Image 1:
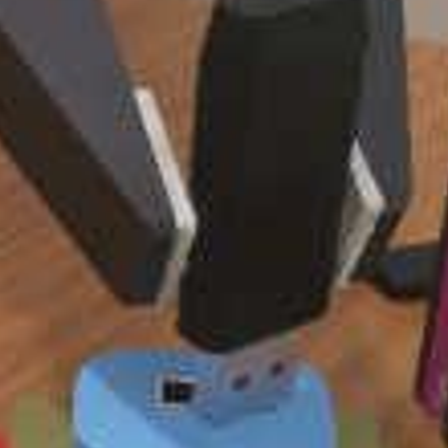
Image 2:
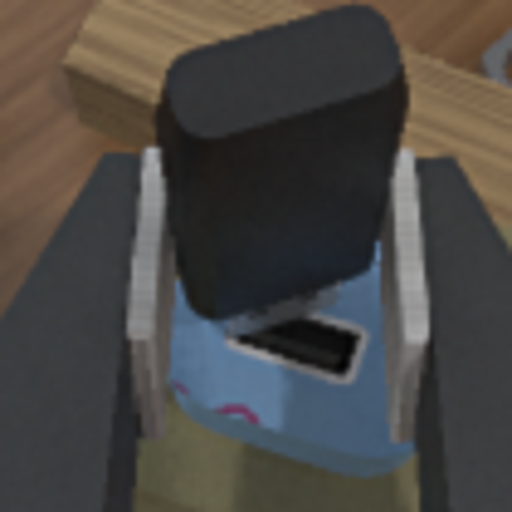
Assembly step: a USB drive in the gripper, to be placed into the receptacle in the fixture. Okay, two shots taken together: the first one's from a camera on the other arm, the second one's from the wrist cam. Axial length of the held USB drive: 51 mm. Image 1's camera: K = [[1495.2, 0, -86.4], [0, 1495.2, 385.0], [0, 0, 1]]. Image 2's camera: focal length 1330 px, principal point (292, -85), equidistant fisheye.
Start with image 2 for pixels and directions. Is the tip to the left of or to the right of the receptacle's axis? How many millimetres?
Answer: left, 2.1 mm

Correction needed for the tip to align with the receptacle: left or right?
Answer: right

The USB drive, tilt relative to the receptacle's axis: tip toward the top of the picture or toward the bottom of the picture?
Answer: down

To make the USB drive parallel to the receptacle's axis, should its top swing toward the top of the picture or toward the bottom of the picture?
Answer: down

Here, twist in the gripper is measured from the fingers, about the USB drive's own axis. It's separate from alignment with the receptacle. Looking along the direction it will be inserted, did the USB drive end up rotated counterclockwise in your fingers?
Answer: Yes

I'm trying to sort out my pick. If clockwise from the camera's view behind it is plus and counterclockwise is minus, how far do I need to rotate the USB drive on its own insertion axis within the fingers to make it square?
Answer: 19°

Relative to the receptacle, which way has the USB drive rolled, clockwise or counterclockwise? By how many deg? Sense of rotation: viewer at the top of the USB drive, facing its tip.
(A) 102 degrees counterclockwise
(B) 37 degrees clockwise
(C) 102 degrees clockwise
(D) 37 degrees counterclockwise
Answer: D

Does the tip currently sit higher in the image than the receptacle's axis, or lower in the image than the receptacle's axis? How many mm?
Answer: higher, 3.6 mm

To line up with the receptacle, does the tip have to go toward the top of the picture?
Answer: no
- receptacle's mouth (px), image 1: (214, 394)
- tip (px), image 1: (241, 406)
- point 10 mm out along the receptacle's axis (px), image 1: (220, 323)
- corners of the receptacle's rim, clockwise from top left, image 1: (162, 381), (266, 386), (268, 408), (162, 403)
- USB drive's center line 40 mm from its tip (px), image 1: (279, 94)
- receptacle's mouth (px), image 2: (295, 337)
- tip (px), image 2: (275, 303)
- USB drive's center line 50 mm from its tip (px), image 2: (284, 75)
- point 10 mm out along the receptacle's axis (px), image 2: (298, 312)
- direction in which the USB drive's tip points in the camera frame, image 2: [-0.02, 0.57, 0.82]
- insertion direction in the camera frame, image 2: [-0.02, 0.53, 0.85]
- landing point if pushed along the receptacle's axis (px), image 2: (275, 304)
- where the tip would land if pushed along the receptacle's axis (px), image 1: (241, 408)
